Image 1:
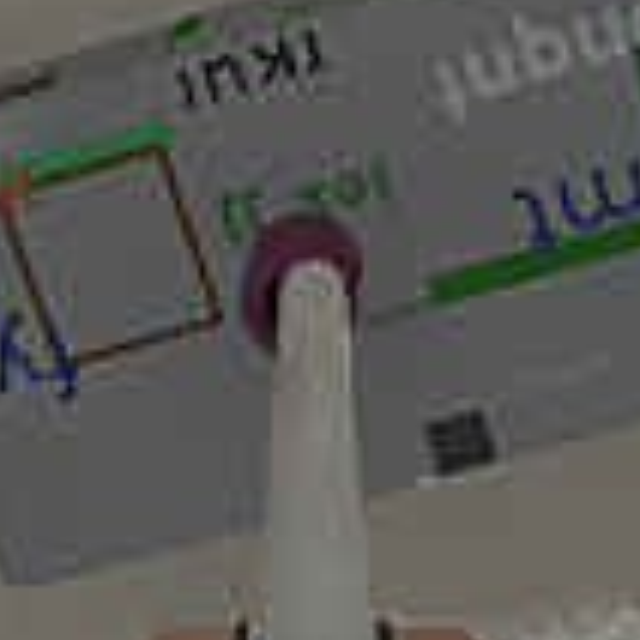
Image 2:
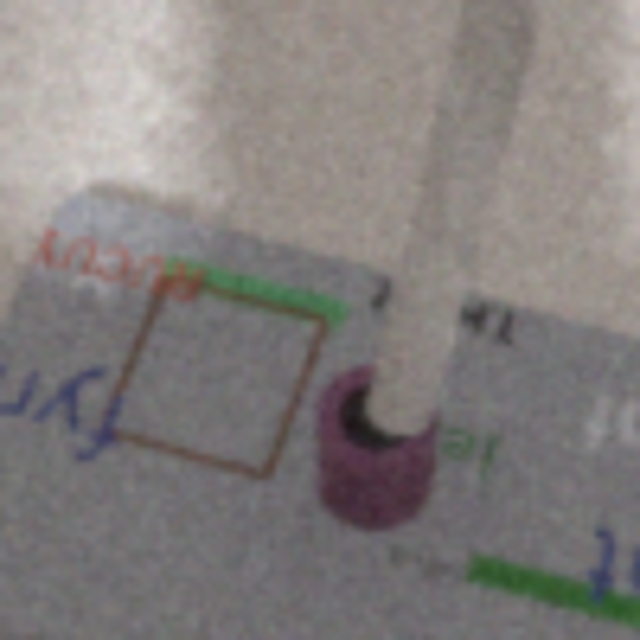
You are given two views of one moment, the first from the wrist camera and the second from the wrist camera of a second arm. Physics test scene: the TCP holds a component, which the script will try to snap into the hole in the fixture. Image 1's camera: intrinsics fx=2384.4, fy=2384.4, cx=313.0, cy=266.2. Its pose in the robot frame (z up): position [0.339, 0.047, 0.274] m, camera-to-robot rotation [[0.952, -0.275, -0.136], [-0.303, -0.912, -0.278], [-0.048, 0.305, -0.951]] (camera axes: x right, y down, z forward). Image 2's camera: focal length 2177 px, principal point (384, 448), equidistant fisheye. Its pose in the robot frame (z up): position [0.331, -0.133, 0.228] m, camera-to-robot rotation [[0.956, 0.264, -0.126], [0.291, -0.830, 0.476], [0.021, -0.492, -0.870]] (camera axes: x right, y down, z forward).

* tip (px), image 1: (313, 291)
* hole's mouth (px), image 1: (298, 305)
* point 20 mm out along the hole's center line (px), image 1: (287, 371)
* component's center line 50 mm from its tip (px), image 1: (313, 393)
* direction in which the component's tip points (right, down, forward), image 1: [0.00, -0.16, 0.99]
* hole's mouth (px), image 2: (376, 416)
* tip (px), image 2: (399, 408)
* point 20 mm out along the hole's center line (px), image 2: (380, 308)
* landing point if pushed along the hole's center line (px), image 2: (399, 411)
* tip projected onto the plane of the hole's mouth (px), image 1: (313, 289)

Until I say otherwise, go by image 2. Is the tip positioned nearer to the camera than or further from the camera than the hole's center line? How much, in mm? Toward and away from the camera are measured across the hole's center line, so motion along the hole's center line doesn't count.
further, 0.6 mm

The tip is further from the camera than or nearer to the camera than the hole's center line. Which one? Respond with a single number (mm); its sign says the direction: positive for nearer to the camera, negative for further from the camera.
-0.6

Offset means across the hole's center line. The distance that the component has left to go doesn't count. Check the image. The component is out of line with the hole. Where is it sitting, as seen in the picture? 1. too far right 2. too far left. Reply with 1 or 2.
1

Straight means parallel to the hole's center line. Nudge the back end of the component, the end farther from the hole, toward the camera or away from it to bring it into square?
Toward the camera

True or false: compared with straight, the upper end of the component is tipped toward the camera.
False

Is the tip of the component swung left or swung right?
It's swung left.
